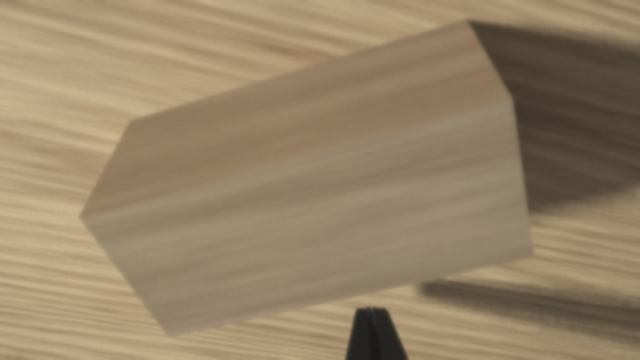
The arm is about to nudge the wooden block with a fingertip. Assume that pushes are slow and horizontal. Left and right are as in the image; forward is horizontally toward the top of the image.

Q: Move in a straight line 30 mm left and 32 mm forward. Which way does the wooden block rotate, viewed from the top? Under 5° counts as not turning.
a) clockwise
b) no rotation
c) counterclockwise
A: a
